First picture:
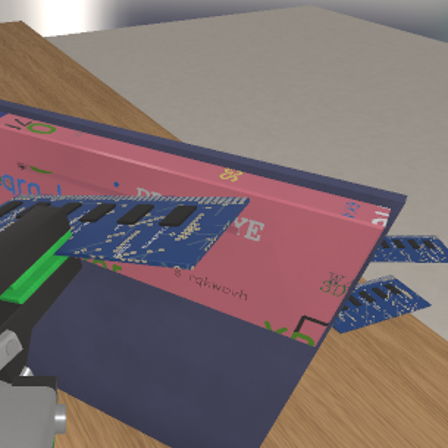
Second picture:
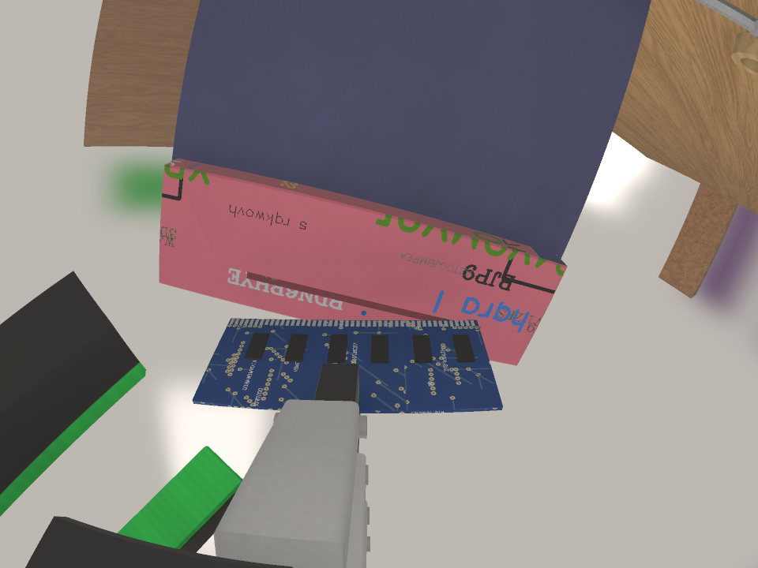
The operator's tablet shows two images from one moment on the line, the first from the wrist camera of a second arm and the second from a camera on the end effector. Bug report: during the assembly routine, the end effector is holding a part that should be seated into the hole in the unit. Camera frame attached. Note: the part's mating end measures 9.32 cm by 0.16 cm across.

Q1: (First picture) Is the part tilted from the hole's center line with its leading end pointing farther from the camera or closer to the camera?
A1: farther
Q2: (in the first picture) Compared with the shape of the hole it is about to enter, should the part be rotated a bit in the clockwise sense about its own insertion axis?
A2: Yes
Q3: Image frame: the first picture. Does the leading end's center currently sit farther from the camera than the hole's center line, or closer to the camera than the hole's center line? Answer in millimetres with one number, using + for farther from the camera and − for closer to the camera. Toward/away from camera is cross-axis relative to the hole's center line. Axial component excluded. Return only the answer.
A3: -6
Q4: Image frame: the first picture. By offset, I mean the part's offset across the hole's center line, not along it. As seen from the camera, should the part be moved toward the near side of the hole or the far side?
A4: far
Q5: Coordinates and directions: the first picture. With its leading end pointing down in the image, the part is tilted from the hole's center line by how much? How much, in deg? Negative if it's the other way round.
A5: 3
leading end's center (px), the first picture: [115, 197]
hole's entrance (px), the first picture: [115, 194]
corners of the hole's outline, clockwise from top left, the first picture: [19, 162], [235, 227], [233, 234], [19, 169]
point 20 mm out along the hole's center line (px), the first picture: [87, 219]
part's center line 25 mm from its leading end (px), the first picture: [76, 226]
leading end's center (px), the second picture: [351, 321]
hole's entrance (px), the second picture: [366, 303]
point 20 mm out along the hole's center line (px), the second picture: [364, 333]
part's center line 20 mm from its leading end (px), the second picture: [347, 357]
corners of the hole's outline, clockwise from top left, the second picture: [250, 272], [478, 326], [475, 331], [249, 278]
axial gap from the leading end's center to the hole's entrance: 8 mm
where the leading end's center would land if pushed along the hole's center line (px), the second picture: [352, 309]
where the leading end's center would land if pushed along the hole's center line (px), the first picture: [126, 187]
